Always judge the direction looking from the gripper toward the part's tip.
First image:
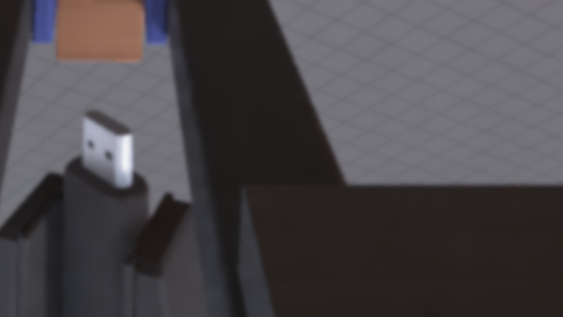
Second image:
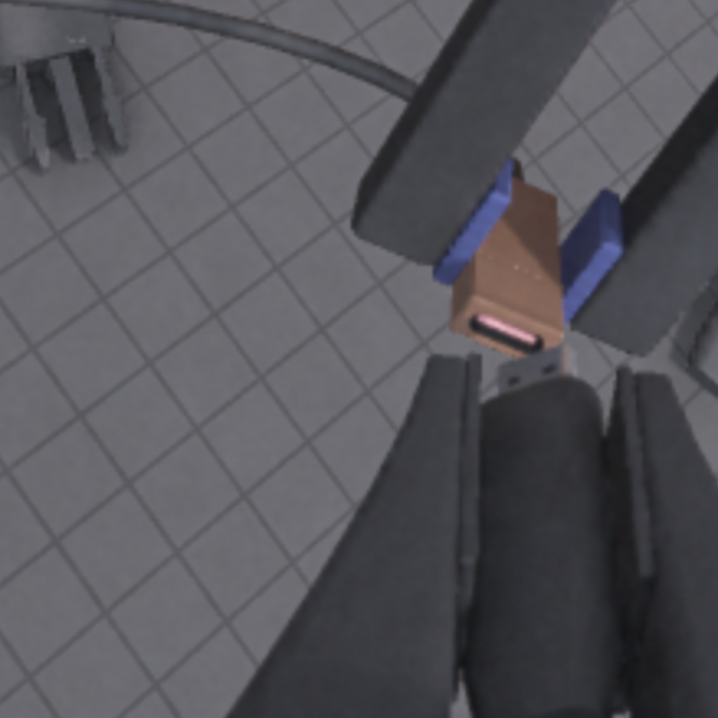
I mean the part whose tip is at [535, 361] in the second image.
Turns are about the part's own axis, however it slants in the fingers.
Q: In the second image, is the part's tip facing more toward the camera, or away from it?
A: Away
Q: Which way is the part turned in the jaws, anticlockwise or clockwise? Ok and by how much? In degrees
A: 28.1° anticlockwise
